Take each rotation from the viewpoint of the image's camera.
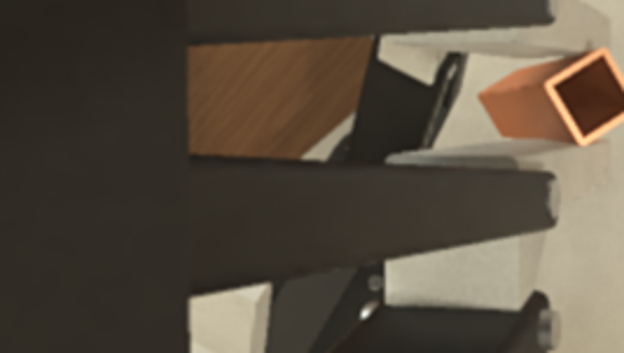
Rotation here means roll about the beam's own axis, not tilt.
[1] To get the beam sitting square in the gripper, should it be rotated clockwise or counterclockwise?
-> clockwise
